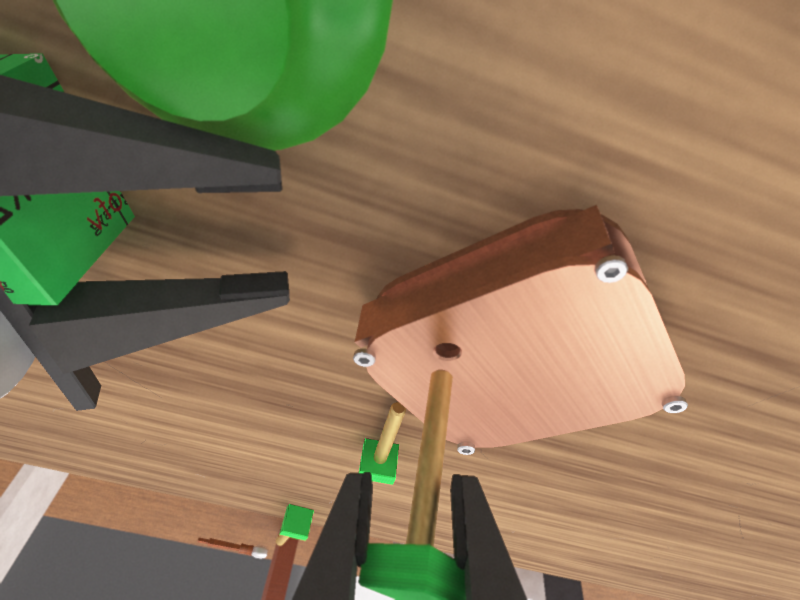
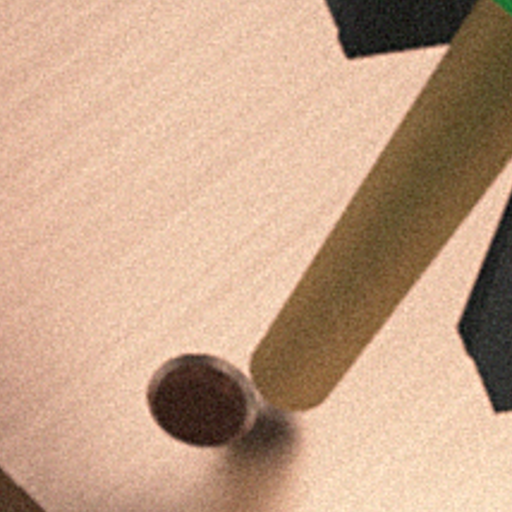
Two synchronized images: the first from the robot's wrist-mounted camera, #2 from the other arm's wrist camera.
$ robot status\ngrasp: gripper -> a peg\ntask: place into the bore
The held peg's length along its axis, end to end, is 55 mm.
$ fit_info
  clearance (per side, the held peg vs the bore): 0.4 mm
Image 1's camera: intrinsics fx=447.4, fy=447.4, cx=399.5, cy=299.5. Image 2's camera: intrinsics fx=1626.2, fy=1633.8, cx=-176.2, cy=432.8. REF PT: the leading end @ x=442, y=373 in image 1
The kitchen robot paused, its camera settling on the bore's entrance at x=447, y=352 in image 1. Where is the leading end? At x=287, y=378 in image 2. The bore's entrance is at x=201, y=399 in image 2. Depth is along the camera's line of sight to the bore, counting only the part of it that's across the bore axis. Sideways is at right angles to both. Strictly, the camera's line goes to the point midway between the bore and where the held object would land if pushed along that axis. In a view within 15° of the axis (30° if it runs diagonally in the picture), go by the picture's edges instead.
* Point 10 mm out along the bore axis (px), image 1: x=446, y=381
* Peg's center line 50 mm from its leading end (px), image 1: x=416, y=569
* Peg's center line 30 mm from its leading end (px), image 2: x=457, y=137
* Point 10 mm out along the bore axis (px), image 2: x=228, y=328
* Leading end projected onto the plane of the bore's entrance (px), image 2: x=275, y=404
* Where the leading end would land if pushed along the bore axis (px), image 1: x=442, y=363
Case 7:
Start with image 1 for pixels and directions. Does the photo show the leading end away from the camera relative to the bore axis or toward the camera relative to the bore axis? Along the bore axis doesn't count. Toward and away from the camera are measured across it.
Away
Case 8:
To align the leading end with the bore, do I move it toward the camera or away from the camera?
Toward
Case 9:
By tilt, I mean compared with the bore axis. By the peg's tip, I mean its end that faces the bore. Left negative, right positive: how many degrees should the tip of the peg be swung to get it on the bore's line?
-4°
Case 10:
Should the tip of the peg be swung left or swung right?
It should be swung left.
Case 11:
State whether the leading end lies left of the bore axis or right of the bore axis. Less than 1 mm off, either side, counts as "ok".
Left
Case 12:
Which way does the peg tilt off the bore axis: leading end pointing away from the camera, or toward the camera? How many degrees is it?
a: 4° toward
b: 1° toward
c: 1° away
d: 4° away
a
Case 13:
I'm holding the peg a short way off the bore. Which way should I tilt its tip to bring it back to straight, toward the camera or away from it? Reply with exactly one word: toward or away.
away
